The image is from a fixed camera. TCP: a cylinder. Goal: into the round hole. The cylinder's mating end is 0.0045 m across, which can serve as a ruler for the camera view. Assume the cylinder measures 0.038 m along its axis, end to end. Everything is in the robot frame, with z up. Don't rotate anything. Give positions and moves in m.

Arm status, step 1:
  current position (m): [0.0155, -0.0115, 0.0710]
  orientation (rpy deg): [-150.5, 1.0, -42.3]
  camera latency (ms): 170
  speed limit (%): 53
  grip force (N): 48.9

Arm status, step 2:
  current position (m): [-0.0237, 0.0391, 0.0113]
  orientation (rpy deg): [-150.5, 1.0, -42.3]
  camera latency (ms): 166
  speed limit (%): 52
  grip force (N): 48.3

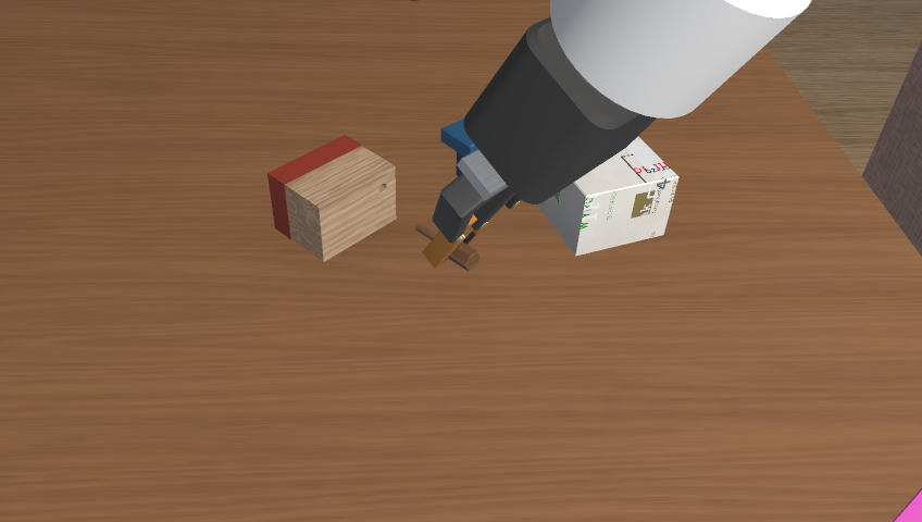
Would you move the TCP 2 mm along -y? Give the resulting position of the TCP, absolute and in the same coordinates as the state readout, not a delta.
[-0.0237, 0.0371, 0.0113]
